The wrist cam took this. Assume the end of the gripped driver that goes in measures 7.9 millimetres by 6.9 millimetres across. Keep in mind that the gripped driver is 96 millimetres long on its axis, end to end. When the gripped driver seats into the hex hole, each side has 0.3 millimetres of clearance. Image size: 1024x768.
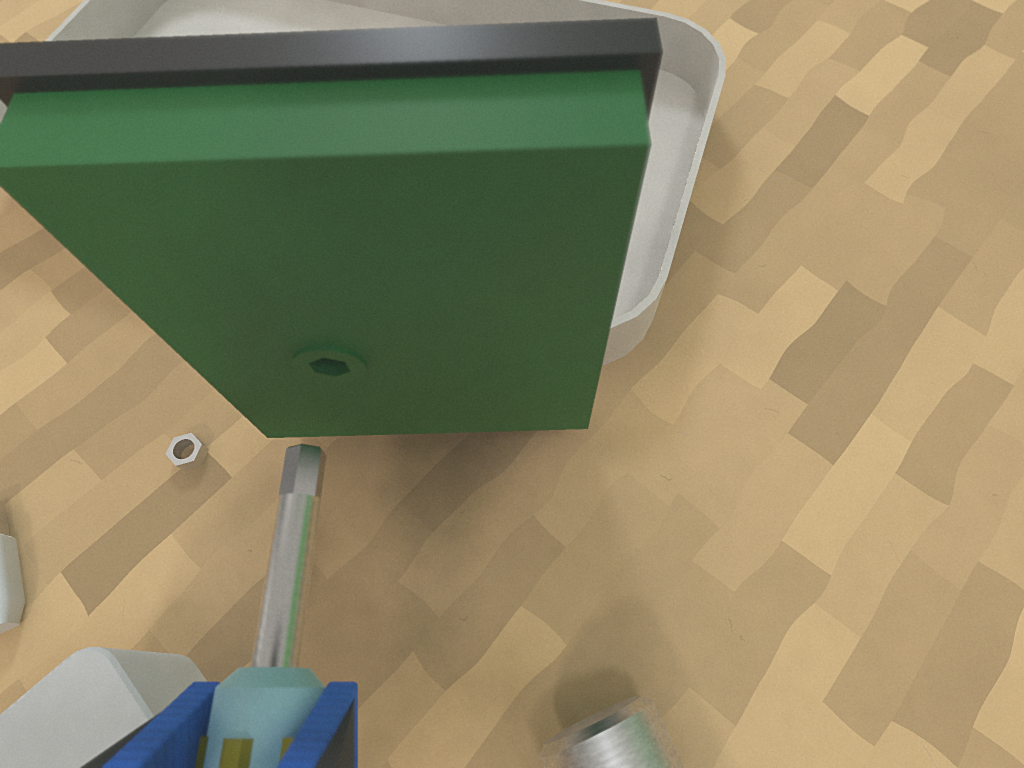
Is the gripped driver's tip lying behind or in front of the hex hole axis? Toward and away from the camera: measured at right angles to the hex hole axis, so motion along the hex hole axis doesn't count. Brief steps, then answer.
Tip at [307, 449], hex hole at [329, 367]
Gap along the axis ≈ 16.6 mm
Pushed straight in, it lands at [316, 374]
Its miss has a component of 8.9 px away from the viewer
Scale that way ≈ 2.1 px/mm
Offset = 8.9 / 2.1 = 4.2 mm
Answer: behind

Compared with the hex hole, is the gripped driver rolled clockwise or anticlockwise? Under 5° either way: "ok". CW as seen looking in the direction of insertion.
ok

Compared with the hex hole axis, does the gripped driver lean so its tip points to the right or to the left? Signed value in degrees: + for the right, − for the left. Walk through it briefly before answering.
Tip at [307, 449]
50 mm back along its center line: [264, 737]
If it were straight, that would be at [270, 737]
The difference has a component of 6.1 px to the left
At about 6.46 px/mm, that's 6.1 / 6.46 = 0.9 mm
Its rear end leans asin(0.9 / 50) = 1° that way, so its tip points to the right
Answer: 1

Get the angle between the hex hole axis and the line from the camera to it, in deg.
64

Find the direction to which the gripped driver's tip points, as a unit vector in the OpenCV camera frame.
[0.00, -0.90, 0.43]
